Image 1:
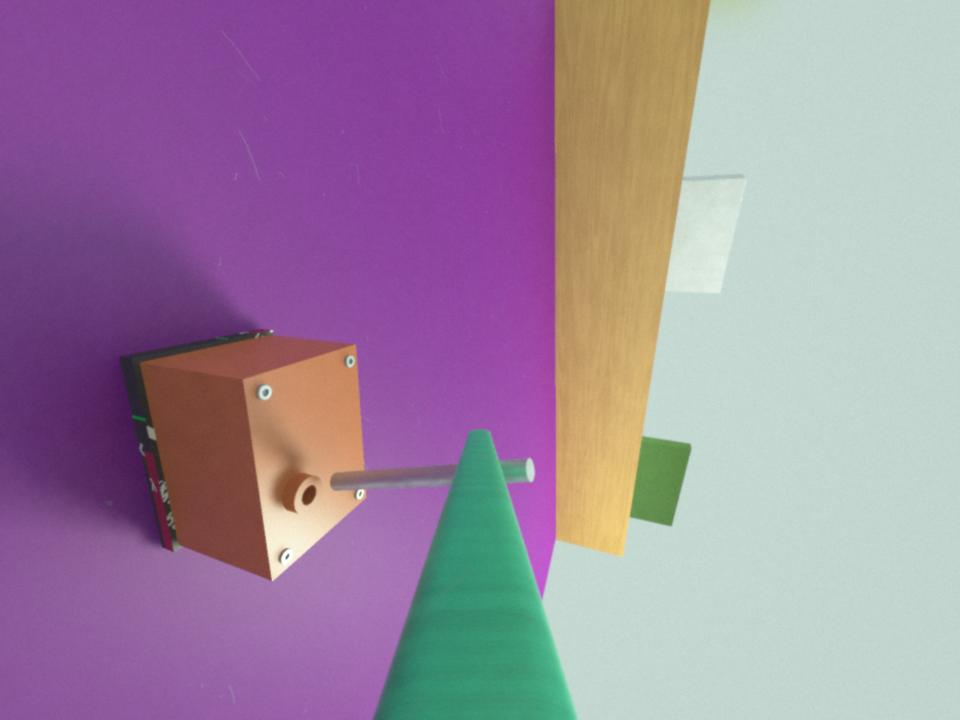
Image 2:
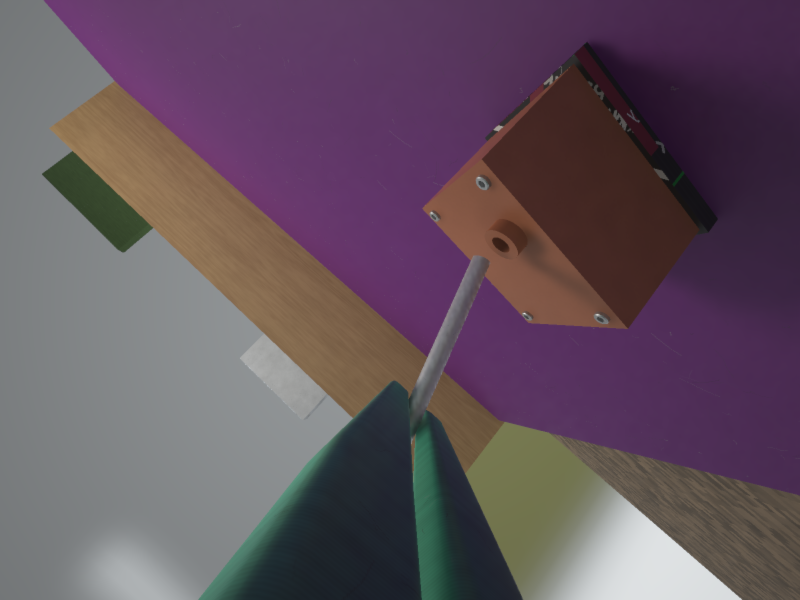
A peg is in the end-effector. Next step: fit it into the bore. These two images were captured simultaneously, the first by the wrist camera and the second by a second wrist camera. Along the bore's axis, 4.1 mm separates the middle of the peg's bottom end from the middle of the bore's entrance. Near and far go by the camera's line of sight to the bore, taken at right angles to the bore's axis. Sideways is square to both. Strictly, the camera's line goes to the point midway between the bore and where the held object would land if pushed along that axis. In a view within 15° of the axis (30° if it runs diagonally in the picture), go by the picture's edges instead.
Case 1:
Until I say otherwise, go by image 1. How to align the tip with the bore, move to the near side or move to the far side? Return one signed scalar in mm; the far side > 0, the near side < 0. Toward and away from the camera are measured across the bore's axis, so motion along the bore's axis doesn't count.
-6

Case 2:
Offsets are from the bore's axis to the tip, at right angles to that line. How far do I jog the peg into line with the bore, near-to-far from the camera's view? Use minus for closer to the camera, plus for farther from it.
-6 mm

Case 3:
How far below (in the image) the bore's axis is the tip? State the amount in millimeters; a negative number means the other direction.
-6

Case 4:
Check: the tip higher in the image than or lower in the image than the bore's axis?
Higher

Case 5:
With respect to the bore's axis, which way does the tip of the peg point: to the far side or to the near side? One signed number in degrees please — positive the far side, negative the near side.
+12

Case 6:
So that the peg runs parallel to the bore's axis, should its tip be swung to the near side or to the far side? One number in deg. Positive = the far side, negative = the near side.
-12

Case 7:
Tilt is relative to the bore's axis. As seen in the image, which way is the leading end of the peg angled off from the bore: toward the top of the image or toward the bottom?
bottom

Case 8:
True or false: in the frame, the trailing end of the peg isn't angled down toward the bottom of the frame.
True
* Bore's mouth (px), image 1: (309, 495)
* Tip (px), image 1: (336, 481)
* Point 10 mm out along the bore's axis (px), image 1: (333, 501)
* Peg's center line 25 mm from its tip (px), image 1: (393, 478)
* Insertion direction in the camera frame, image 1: [-0.93, -0.10, 0.34]
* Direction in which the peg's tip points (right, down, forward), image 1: [-0.89, 0.17, 0.42]
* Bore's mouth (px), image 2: (500, 245)
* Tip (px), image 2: (481, 259)
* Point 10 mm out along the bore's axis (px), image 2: (481, 266)
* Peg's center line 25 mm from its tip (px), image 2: (452, 325)
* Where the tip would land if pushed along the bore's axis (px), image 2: (488, 251)
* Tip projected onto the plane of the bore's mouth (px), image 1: (327, 479)

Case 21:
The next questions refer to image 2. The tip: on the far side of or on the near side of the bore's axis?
Far side

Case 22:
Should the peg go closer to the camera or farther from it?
Closer
